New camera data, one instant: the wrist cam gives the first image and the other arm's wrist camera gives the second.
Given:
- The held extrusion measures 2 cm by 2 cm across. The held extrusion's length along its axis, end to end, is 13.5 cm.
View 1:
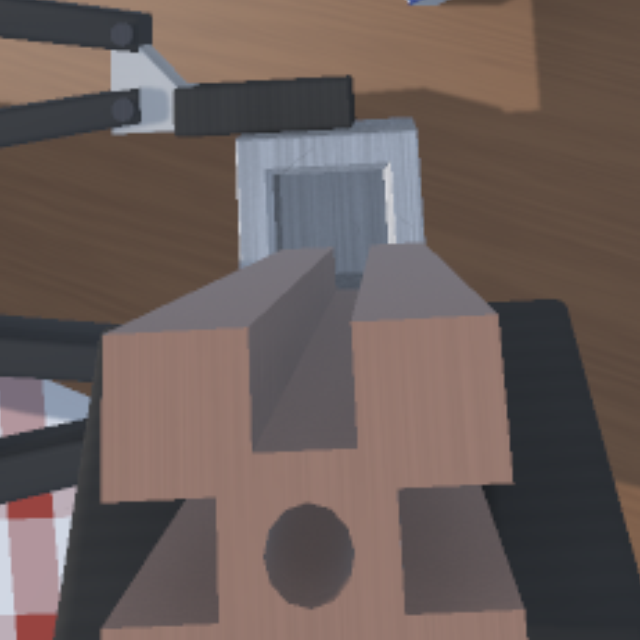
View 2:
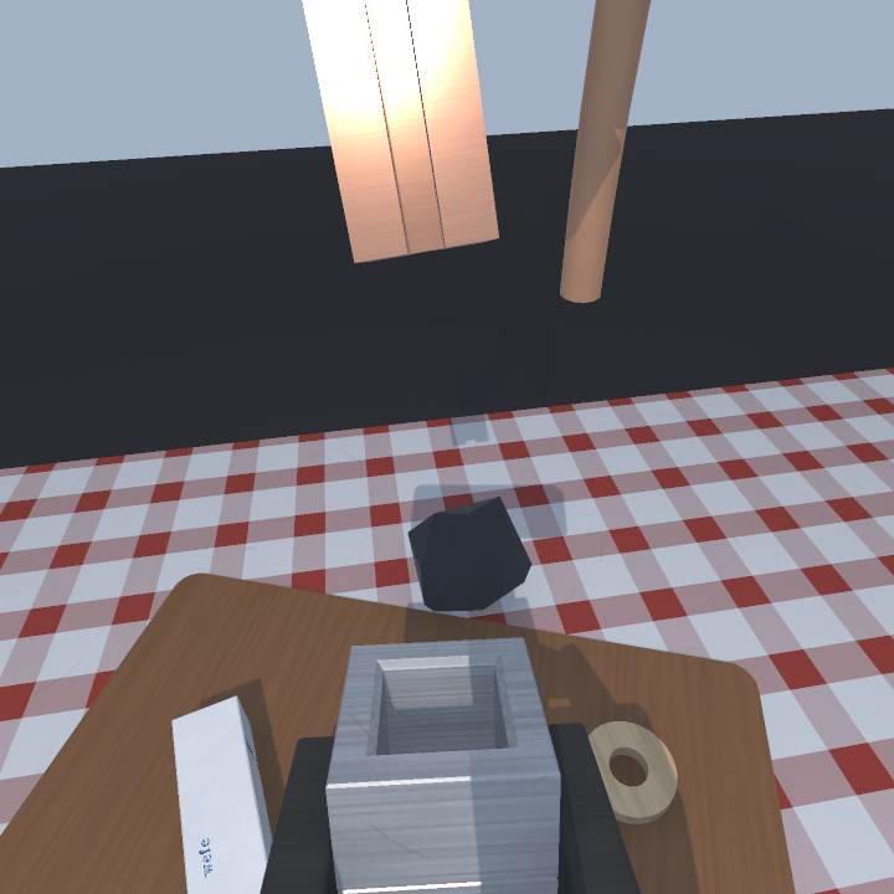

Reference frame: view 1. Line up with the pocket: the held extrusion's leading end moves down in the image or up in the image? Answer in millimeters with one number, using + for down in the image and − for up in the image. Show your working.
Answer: Tip at (356, 323), pocket at (331, 232)
Gap along the axis ≈ 76.5 mm
Pushed straight in, it lands at (361, 235)
Its miss has a component of 2.3 px down in the image
Scale that way ≈ 5.55 px/mm
Offset = 2.3 / 5.55 = 0.4 mm
Answer: -0.4
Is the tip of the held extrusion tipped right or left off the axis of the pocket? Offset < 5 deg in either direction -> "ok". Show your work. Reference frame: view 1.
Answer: Tip at (356, 323)
50 mm back along its center line: (348, 363)
If it were straight, that would be at (351, 431)
The difference has a component of 2.5 px left
At about 9.61 px/mm, that's 2.5 / 9.61 = 0.3 mm
Its tail end leans asin(0.3 / 50) = 0° that way
Answer: ok
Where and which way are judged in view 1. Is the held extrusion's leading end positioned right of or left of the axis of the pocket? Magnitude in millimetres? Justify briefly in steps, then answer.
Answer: Tip at (356, 323), pocket at (331, 232)
Gap along the axis ≈ 76.5 mm
Pushed straight in, it lands at (361, 235)
Its miss has a component of 29.7 px right
Scale that way ≈ 5.2 px/mm
Offset = 29.7 / 5.2 = 5.7 mm
Answer: Right, 5.7 mm
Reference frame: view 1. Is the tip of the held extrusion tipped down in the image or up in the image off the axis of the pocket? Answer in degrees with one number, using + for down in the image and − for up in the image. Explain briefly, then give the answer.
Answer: Tip at (356, 323)
50 mm back along its center line: (348, 363)
If it were straight, that would be at (351, 431)
The difference has a component of 67.6 px up in the image
At about 10.52 px/mm, that's 67.6 / 10.52 = 6.4 mm
Its tail end leans asin(6.4 / 50) = 7° that way, so its tip points down in the image
Answer: 7
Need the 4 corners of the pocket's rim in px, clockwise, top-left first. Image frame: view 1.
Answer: (272, 176), (383, 170), (391, 290), (277, 296)
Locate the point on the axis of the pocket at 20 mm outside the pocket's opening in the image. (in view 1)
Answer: (328, 250)
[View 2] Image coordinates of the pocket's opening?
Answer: (440, 699)
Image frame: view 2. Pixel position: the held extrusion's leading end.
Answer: (426, 251)
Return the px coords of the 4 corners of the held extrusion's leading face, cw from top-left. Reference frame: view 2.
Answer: (354, 262), (499, 238), (484, 242), (366, 262)
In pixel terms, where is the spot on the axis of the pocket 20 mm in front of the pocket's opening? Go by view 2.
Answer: (436, 600)
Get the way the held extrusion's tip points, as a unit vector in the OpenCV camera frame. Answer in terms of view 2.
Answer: [0.16, 0.94, 0.29]
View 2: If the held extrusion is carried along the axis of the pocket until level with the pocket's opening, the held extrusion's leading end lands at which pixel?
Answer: (443, 678)
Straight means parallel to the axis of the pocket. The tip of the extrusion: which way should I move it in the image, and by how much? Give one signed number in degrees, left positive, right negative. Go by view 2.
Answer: 7°
